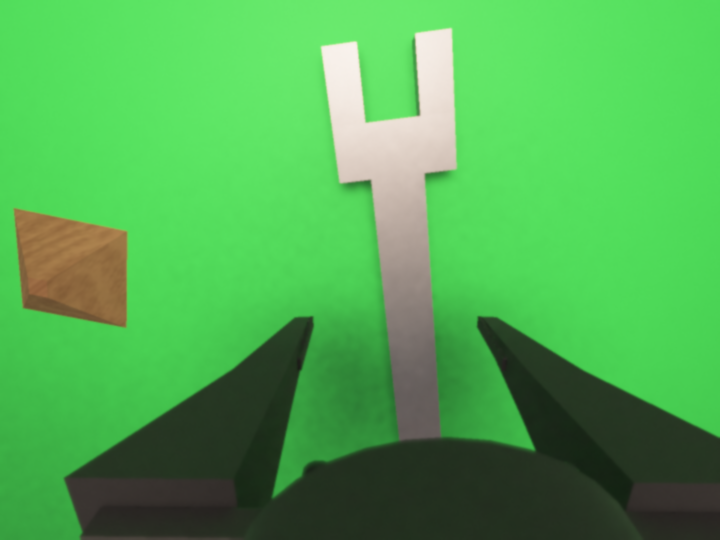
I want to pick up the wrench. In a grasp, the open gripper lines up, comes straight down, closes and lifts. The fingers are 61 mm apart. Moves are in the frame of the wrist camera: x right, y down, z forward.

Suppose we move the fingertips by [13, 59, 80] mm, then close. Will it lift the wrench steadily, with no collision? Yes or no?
No

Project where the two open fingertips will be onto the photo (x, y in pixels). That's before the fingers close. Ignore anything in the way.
[352, 405] and [458, 405]
